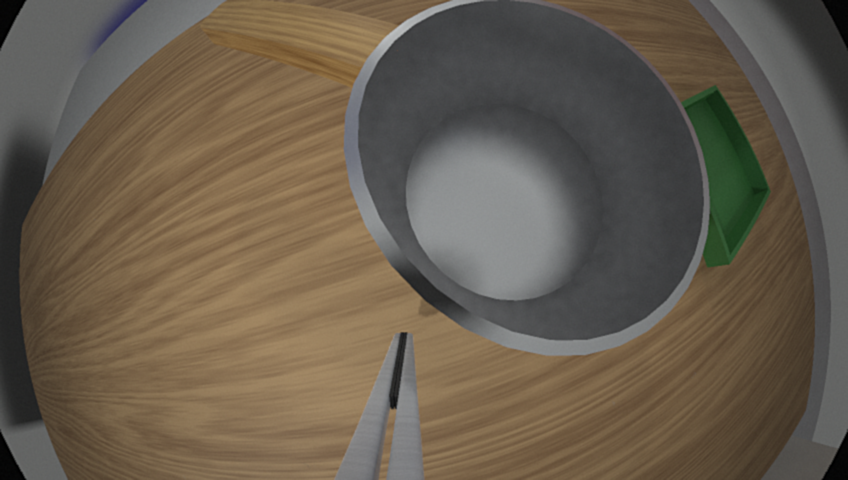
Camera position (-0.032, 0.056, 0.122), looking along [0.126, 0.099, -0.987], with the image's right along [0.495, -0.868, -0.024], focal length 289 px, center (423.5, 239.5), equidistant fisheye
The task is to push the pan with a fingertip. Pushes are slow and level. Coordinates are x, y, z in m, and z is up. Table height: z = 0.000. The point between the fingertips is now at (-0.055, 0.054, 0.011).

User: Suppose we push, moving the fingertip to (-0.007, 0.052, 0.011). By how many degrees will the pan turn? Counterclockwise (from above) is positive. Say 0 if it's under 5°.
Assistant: 0

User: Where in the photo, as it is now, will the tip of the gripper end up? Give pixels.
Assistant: (472, 233)
